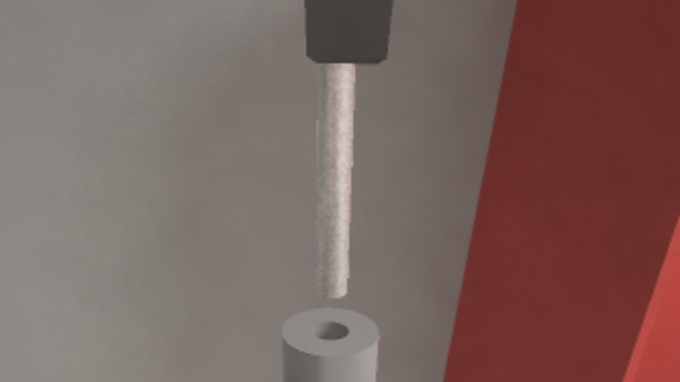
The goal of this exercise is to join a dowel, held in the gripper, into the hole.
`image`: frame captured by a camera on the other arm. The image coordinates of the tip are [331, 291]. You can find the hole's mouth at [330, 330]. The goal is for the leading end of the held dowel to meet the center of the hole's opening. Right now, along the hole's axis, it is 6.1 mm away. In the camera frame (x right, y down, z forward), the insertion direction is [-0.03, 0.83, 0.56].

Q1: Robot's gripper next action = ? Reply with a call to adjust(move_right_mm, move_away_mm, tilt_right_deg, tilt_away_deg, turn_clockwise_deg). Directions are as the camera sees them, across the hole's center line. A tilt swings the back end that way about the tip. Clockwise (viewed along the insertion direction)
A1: adjust(0.0, 0.0, 0, 0, 0)
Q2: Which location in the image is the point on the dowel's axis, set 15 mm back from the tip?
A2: [333, 181]
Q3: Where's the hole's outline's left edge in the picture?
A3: [311, 330]
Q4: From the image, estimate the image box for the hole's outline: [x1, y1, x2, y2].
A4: [311, 321, 348, 340]
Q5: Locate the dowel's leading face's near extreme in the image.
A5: [331, 298]
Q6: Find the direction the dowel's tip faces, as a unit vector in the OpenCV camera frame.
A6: [-0.03, 0.83, 0.56]
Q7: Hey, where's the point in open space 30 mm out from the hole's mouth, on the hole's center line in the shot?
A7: [335, 106]
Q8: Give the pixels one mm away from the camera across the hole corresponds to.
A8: 3.6
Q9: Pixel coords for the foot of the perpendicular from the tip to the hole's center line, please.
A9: [331, 291]
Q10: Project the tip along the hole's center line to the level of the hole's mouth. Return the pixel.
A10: [330, 330]
